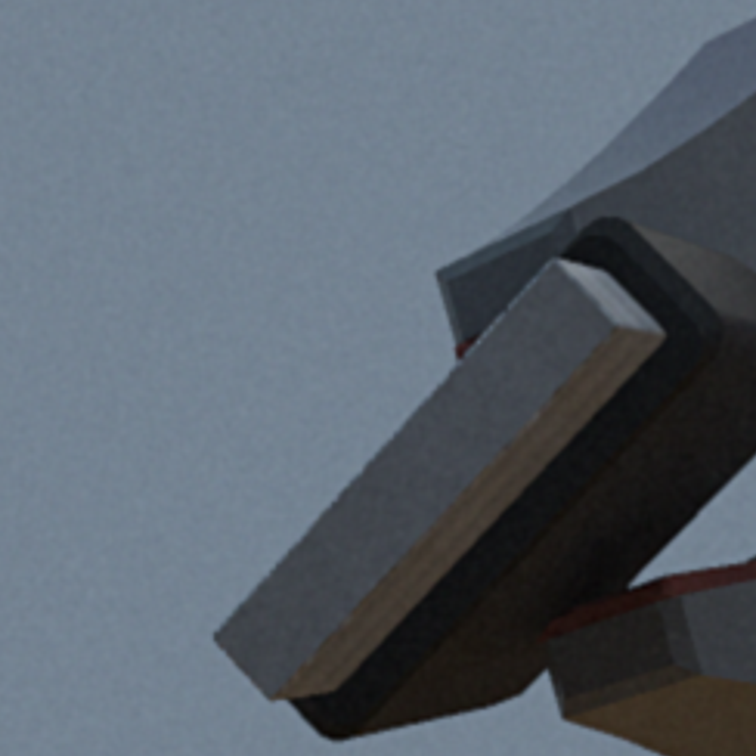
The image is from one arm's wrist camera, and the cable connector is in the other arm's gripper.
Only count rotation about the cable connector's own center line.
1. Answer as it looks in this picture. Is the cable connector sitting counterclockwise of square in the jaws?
Yes
